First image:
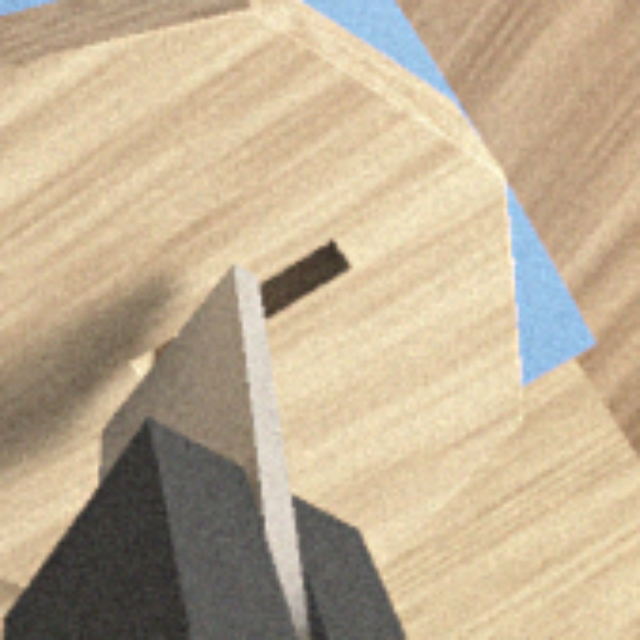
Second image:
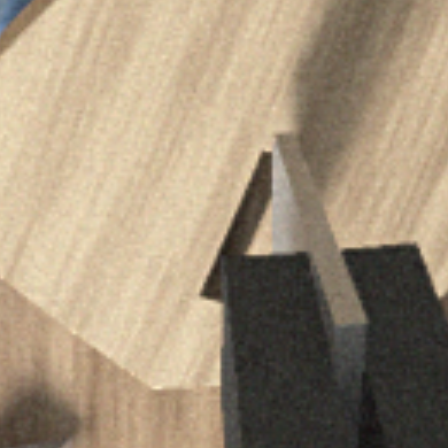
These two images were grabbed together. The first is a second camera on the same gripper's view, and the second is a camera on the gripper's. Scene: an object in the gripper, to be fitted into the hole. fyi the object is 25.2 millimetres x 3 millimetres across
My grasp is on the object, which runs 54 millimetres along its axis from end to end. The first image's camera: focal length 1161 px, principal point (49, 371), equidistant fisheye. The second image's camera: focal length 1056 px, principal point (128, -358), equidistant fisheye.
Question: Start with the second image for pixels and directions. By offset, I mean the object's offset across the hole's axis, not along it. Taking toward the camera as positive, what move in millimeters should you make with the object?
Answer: -4.0 mm
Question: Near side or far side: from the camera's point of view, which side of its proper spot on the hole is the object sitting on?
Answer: Near side
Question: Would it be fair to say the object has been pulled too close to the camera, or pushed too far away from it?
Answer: pulled
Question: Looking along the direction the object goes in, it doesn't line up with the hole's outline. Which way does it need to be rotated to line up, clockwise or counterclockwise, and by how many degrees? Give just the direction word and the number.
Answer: clockwise 21
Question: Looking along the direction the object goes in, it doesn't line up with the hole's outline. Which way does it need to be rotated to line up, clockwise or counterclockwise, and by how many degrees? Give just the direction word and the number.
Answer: clockwise 21
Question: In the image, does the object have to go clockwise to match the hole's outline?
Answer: Yes.
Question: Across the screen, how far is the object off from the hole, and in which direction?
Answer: 6.1 mm to the right
